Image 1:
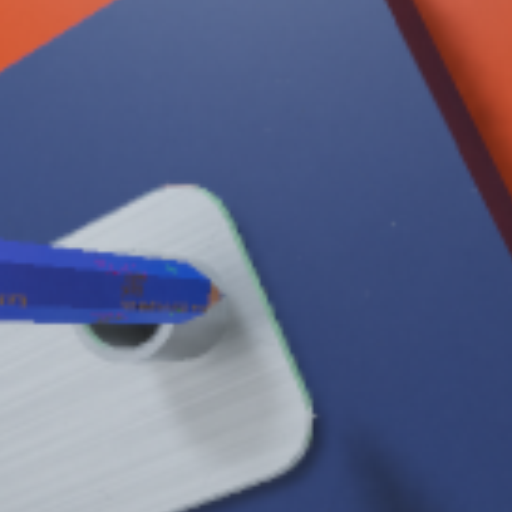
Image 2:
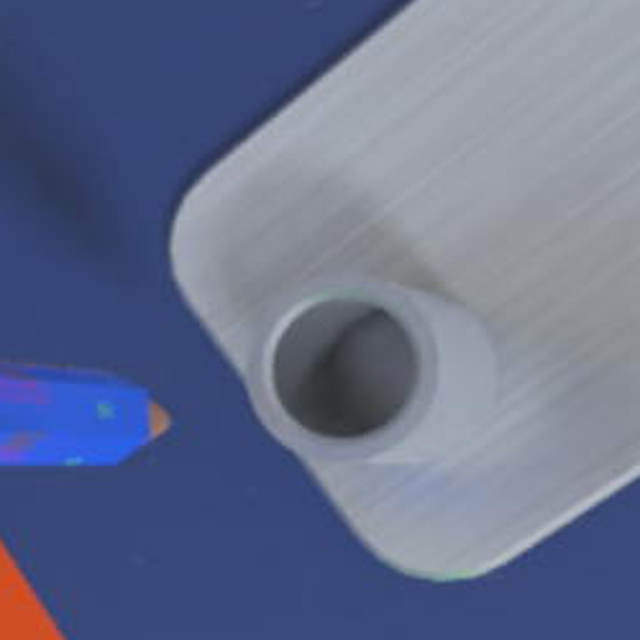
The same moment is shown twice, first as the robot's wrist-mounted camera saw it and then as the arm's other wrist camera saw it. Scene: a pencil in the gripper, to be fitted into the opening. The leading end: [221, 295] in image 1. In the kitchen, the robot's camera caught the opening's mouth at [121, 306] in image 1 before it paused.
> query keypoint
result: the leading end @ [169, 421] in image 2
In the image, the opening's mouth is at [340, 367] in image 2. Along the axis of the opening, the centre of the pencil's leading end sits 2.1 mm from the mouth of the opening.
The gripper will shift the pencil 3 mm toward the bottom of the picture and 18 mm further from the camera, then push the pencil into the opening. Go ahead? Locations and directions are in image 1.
Yes. It's already straight, so go ahead.
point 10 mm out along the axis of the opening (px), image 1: [96, 305]
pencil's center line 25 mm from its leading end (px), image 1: [159, 291]
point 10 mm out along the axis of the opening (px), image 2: [310, 363]
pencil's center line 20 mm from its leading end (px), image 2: [94, 417]
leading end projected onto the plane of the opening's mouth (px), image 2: [176, 421]
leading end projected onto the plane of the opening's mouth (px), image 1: [226, 296]
